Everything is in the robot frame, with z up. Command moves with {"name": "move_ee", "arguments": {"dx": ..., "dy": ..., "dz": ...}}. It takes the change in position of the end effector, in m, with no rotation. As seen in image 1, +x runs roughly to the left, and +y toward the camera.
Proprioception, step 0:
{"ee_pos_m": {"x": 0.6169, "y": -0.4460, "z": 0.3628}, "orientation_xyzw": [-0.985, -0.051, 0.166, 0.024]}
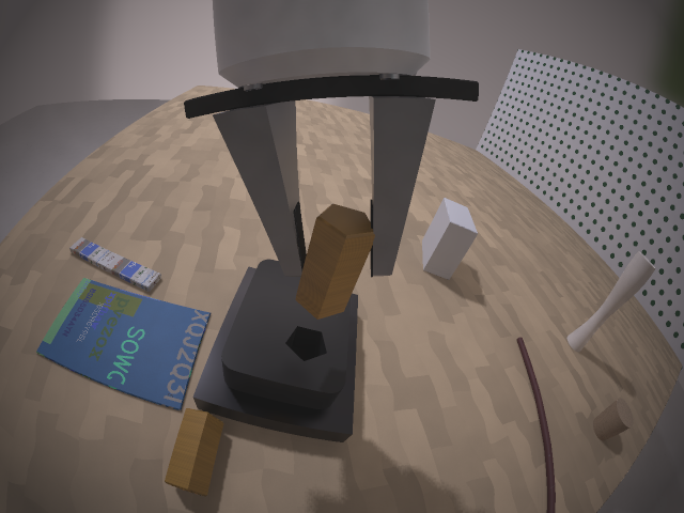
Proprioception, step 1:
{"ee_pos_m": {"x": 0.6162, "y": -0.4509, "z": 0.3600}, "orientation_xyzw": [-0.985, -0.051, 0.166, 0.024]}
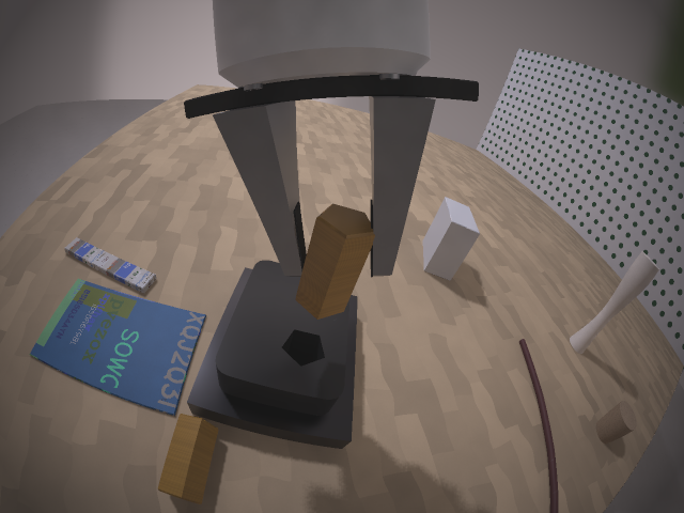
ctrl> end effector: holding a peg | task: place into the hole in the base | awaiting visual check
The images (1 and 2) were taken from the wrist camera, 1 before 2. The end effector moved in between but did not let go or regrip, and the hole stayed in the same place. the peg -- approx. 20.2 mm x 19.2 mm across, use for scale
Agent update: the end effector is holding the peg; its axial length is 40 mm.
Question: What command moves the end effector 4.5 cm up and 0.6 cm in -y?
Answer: {"name": "move_ee", "arguments": {"dx": 0.0000, "dy": -0.0060, "dz": 0.0450}}
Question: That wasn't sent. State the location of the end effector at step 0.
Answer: {"x": 0.6169, "y": -0.4460, "z": 0.3628}
